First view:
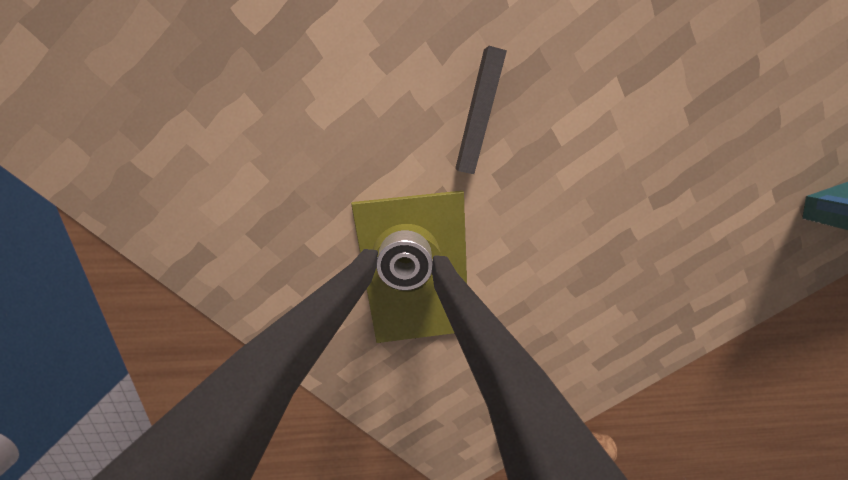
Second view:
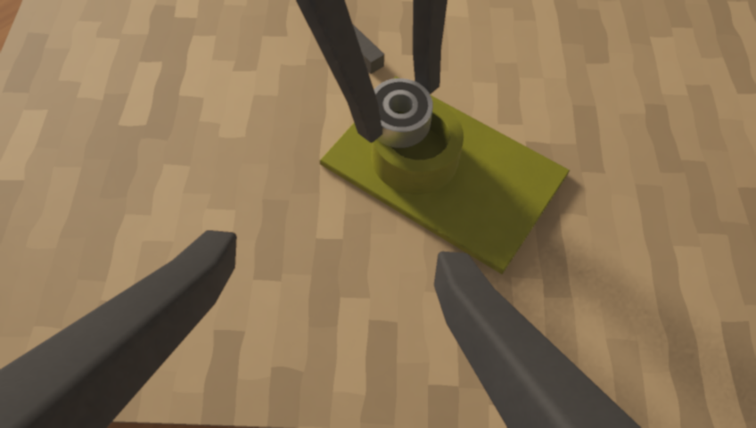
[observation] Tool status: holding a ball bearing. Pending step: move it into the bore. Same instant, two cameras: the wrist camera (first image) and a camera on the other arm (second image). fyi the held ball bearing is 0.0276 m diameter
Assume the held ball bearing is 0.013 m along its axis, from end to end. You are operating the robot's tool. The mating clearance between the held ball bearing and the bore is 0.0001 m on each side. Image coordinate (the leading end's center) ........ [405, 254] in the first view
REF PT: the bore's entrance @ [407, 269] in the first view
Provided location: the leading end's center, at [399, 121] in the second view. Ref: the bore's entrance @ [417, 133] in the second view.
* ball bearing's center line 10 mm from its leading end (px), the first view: [404, 263]
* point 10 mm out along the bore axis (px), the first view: [408, 278]
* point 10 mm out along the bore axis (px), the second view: [419, 119]
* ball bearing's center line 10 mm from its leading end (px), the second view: [400, 108]
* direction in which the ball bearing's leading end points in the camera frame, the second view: [-0.02, 0.44, 0.90]
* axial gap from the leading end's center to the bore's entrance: 2 mm
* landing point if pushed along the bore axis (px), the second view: [399, 123]
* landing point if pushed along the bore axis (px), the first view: [405, 253]

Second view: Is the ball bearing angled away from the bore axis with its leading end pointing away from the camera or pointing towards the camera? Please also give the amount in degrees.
away, 4 degrees

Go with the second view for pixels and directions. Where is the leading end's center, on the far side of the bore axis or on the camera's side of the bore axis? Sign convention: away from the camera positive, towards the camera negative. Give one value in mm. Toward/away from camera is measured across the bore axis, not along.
5

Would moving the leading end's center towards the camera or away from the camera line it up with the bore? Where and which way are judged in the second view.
towards

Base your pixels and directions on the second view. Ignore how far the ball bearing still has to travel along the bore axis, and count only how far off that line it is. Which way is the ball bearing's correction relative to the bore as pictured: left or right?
Right

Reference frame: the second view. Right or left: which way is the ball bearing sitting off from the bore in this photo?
left
